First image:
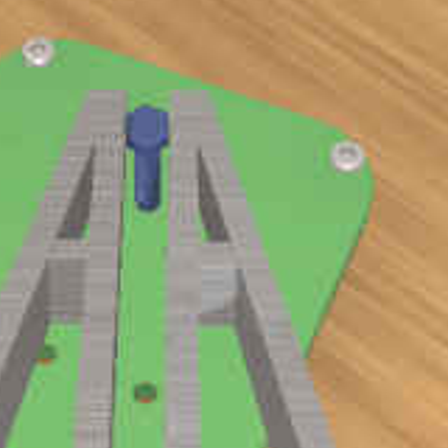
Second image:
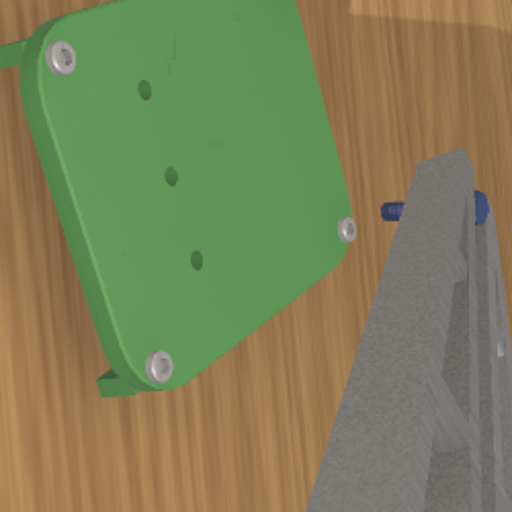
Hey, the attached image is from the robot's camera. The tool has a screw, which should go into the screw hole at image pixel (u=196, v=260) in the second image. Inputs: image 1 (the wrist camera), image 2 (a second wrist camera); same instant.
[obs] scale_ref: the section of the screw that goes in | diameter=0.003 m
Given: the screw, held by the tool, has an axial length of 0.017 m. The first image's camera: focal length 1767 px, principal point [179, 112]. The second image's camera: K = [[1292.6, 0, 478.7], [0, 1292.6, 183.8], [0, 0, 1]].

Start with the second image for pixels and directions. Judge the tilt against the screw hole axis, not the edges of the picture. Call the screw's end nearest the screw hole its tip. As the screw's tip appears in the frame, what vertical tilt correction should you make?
Tip tilted down
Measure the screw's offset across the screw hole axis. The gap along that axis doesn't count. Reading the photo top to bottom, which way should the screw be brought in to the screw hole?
Toward the bottom
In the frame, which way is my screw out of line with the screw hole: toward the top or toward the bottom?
top
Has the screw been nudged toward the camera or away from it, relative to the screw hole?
Away from it
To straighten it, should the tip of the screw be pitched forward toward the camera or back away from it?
The tip should be pitched forward toward the camera.
